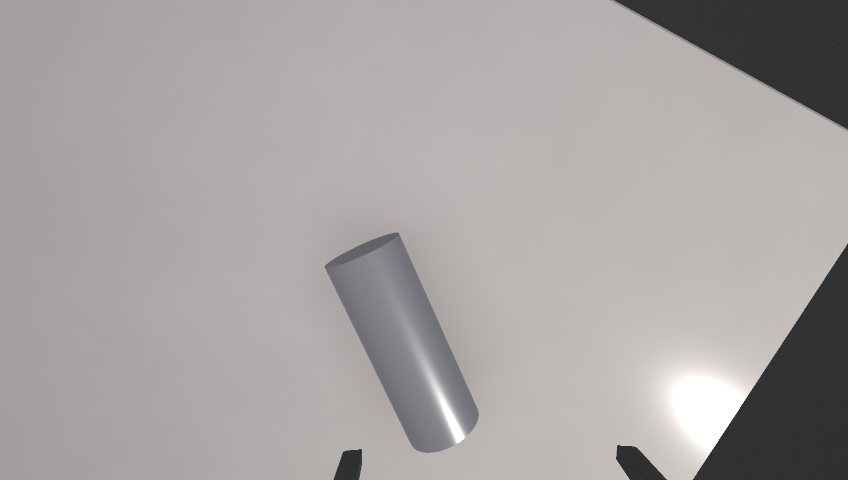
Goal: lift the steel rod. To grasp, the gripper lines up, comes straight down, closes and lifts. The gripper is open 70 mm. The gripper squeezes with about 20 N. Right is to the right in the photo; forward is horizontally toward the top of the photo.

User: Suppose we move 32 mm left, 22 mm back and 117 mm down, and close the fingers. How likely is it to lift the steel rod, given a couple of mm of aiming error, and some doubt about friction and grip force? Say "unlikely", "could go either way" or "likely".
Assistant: could go either way
